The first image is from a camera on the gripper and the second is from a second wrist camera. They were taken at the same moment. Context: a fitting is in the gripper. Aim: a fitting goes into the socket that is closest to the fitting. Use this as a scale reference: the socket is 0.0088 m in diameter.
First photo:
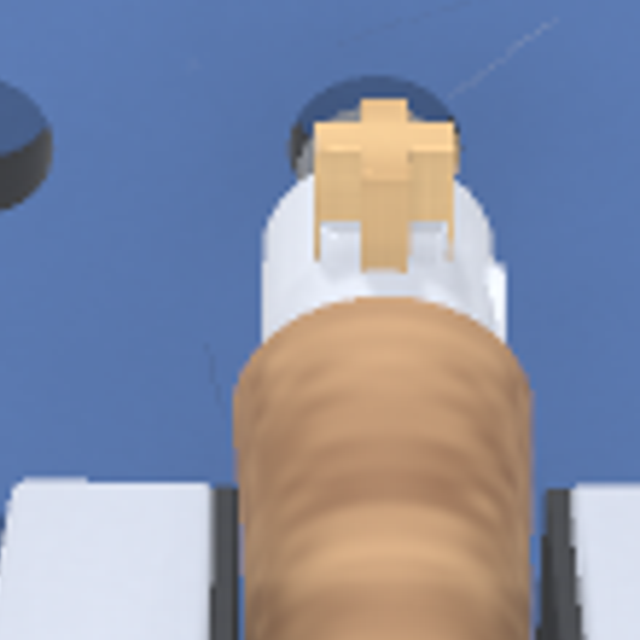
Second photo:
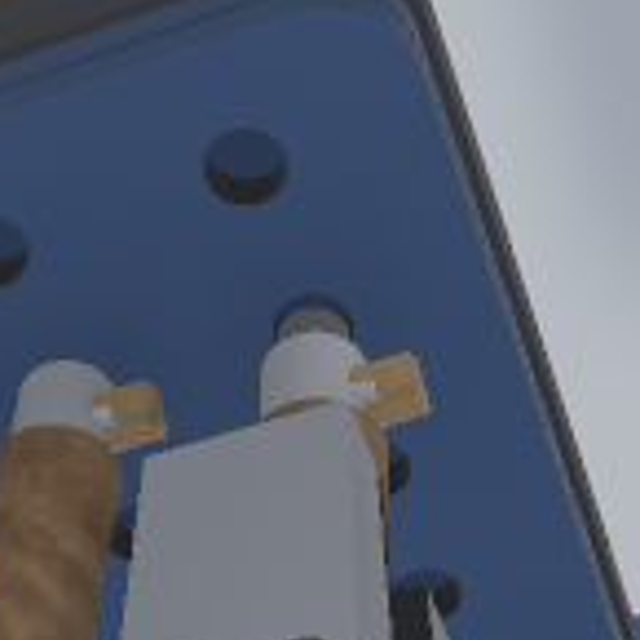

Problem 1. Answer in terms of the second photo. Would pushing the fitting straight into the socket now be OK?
Yes. It's lined up and straight, so guide it straight in.
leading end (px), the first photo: (375, 166)
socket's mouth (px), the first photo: (374, 148)
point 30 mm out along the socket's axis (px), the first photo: (387, 528)
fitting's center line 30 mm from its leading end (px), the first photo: (386, 552)
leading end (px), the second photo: (313, 336)
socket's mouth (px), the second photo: (312, 328)
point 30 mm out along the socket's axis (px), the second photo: (318, 509)
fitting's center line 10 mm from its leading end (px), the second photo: (315, 392)
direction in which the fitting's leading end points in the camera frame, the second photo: [0.02, -0.58, 0.82]
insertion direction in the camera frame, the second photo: [0.02, -0.58, 0.81]
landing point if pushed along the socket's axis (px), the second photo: (313, 328)
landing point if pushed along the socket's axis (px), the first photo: (375, 148)
